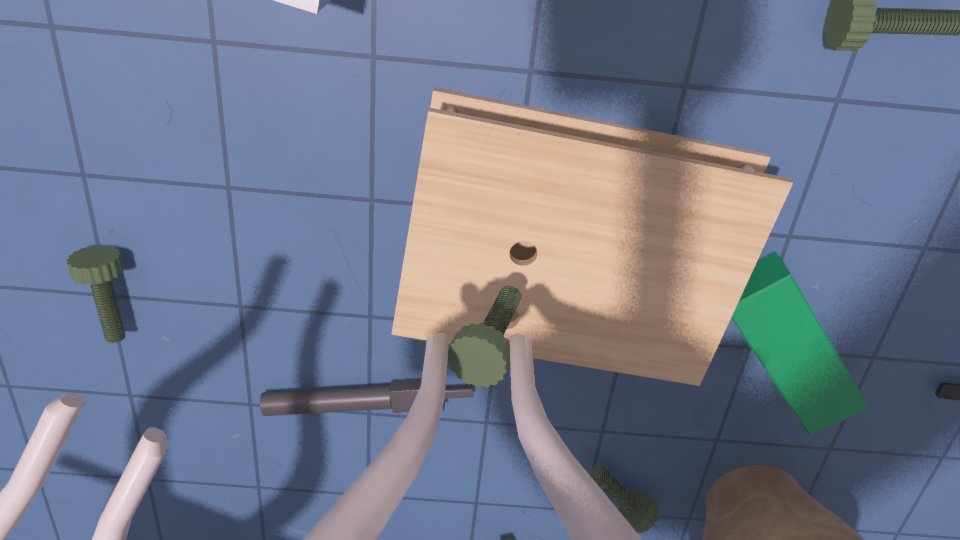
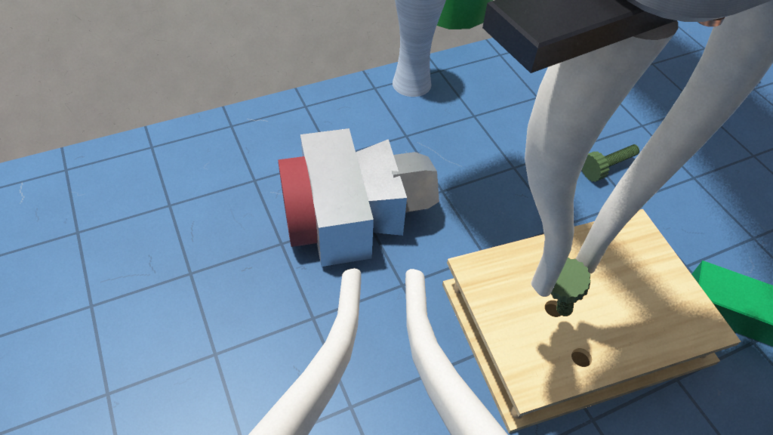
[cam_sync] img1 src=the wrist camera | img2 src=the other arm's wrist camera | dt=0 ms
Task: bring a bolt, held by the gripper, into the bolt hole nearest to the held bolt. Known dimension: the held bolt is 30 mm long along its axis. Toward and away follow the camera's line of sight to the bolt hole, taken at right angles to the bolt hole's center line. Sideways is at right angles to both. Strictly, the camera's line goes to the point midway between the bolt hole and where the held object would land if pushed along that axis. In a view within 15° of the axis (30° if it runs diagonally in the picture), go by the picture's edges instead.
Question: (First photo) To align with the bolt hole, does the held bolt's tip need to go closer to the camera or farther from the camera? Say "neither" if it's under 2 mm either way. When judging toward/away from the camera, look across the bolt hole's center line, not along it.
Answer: Closer
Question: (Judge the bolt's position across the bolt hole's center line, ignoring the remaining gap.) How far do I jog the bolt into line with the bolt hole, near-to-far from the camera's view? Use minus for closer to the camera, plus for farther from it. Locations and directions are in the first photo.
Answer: -6 mm
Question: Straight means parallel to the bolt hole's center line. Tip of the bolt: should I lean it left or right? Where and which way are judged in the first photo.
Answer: Left.
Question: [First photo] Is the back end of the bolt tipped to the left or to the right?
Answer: left
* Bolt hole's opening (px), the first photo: (523, 253)
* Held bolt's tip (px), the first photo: (511, 294)
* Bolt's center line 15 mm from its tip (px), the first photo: (494, 326)
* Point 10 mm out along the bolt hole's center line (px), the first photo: (524, 272)
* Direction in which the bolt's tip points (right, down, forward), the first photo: [0.30, -0.49, 0.82]
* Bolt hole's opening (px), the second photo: (554, 308)
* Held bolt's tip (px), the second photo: (564, 309)
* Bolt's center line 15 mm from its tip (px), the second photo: (566, 294)
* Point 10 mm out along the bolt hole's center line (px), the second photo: (561, 295)
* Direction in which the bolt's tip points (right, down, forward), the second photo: [0.21, 0.48, 0.85]
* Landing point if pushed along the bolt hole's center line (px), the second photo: (556, 324)
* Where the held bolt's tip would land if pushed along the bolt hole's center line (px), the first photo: (510, 272)
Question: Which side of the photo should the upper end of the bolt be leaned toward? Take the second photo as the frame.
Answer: The right.
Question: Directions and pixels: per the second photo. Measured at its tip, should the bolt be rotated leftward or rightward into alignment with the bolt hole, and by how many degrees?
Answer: Leftward, 8°
